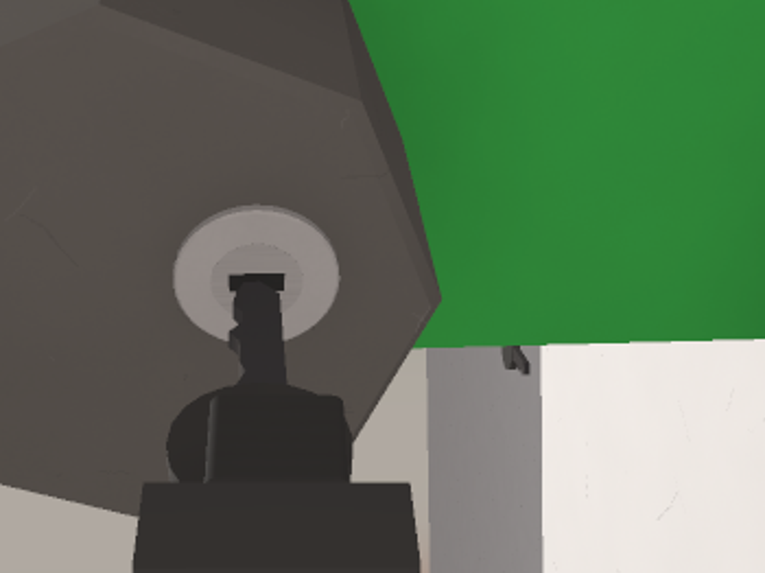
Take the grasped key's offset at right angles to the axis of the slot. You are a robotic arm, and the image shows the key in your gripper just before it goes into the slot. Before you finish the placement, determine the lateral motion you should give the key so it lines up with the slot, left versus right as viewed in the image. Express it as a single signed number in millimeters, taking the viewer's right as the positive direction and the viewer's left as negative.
+0.7 mm
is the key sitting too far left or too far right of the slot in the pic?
too far left
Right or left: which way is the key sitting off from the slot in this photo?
left
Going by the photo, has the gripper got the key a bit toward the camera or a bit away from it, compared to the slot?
A bit toward the camera, 2.9 mm.
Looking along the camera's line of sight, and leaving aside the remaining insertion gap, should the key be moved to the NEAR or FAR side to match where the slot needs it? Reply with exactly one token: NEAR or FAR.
FAR
